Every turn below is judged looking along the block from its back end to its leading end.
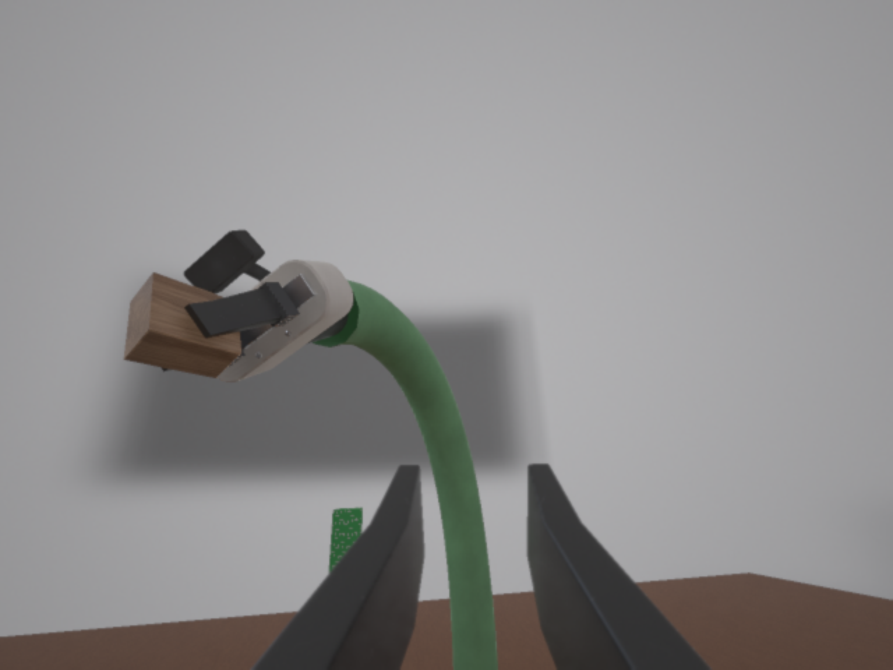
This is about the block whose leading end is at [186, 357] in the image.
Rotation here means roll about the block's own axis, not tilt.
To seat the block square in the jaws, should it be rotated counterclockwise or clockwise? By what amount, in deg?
counterclockwise, 8 degrees
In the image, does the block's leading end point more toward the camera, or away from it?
toward
